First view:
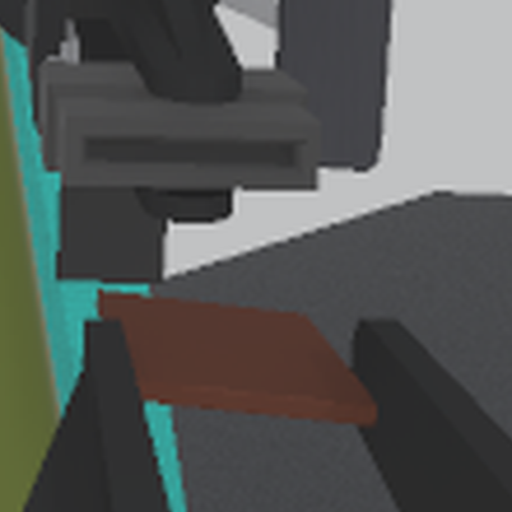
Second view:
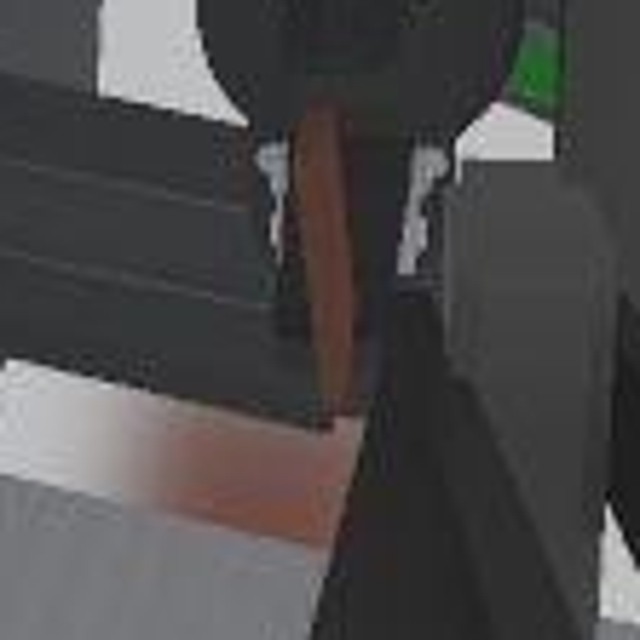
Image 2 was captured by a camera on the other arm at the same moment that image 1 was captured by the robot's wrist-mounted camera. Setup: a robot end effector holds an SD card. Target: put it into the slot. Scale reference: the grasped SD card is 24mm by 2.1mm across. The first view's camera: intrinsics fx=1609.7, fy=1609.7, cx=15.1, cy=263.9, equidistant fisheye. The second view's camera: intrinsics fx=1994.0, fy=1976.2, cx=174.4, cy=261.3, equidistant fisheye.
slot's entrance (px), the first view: x=193, y=154
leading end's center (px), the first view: x=201, y=310
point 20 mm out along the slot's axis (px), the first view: x=217, y=189
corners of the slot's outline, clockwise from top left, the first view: x=87, y=140, x=297, y=146, x=296, y=168, x=86, y=162
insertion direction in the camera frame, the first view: [-0.02, -0.25, 0.97]
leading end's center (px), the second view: x=319, y=288
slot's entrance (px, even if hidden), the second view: x=502, y=326
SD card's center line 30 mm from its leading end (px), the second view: x=332, y=198
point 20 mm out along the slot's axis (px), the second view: x=492, y=264
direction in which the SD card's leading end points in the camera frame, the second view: [-0.11, 0.30, -0.95]
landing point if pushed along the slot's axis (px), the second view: x=315, y=316
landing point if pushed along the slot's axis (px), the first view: x=192, y=289
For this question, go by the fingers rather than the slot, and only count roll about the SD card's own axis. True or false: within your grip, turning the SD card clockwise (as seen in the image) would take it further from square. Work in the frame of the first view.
True
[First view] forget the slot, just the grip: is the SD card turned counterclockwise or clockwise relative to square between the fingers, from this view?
clockwise
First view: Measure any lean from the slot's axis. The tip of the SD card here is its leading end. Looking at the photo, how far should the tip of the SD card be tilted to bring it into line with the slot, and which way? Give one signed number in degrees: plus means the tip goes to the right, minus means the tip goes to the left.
2°
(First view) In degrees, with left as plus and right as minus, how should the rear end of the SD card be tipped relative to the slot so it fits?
+2°
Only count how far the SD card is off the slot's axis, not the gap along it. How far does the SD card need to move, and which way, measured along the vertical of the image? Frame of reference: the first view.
16.2 mm toward the top
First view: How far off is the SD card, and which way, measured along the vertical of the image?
16.2 mm toward the bottom
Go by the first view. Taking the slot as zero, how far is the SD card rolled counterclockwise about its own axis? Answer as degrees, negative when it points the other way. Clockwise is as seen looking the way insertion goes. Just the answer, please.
-6
